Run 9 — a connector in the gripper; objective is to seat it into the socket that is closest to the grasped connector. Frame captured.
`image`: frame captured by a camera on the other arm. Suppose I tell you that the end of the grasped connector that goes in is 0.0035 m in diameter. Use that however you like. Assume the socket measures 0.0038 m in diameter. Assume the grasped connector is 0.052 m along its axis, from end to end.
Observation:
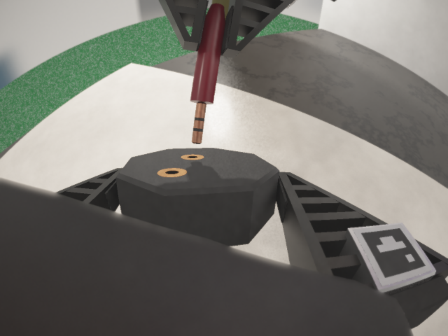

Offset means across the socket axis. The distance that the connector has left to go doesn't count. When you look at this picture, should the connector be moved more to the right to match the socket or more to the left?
left
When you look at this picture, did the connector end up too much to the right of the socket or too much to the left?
right
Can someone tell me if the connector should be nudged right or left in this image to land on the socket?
It should be nudged left.
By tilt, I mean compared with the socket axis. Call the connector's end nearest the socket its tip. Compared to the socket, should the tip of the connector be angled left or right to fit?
Right.
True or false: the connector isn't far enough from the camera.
True
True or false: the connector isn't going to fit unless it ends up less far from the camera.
False
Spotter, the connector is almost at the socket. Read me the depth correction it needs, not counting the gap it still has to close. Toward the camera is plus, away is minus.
-4.2 mm
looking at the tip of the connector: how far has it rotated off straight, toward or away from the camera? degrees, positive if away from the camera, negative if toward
-6°
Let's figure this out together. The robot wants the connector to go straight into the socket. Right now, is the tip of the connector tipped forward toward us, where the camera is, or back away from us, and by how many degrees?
Forward toward us, 6 degrees.
